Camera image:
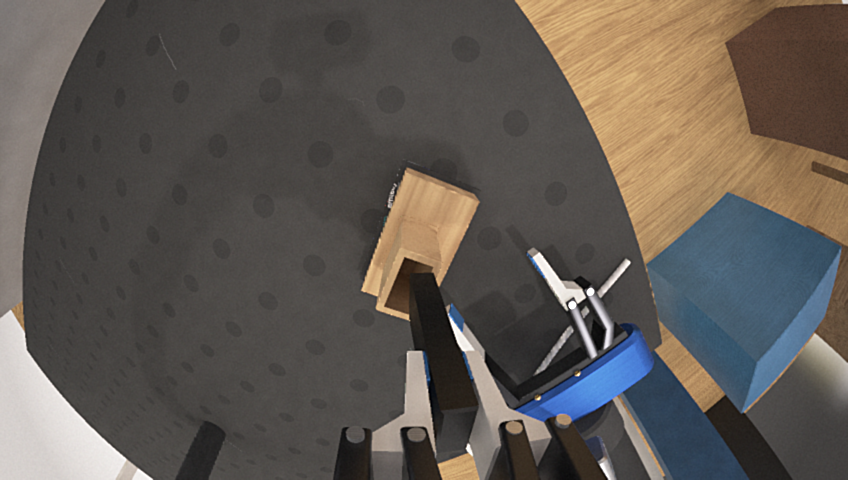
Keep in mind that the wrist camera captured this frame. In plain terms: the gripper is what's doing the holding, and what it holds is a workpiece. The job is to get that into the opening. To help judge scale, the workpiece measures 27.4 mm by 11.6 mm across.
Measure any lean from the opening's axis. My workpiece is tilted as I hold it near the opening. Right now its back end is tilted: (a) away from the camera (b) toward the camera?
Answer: a
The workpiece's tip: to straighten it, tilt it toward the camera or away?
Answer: Away, by 3°.
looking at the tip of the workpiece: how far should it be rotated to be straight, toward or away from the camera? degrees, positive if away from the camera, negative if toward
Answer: +3°
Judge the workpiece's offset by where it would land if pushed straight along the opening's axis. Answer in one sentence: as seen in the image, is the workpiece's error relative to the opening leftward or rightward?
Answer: Its error is rightward.
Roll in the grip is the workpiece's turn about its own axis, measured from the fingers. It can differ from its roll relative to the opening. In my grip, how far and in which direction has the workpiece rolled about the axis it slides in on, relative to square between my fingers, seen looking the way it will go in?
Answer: 2° counterclockwise
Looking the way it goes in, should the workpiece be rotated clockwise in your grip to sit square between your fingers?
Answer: Yes
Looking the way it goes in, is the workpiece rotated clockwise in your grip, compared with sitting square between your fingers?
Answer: No
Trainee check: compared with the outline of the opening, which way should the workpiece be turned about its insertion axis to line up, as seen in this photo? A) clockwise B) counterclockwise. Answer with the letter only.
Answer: A
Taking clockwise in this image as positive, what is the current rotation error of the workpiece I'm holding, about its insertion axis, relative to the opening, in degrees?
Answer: -20°
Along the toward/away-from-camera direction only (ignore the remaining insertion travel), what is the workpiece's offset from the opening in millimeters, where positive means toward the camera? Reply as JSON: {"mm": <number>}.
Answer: {"mm": -3.5}
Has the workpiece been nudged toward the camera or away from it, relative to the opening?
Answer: Away from it
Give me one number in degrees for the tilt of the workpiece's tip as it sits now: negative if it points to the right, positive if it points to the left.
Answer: +7°
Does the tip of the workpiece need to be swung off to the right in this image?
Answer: Yes.
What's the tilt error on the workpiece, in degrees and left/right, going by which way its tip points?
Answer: 7° left
